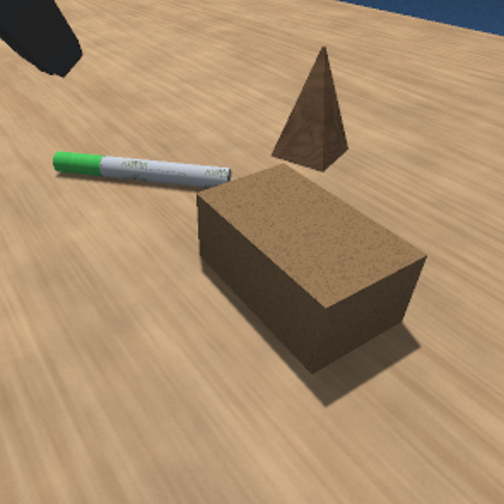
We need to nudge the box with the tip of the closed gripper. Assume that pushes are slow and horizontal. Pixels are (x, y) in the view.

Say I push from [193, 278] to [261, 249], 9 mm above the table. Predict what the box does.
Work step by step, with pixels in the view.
In the view, it goes mostly right.
The center of mass is at [295, 255]. Projected to the push's height, it's at [293, 273].
The push's line passes above the center of mass.
Pushing right, above the center of mass, turns it clockwise.
Answer: It slides, and turns clockwise by about 20° (seen from above).
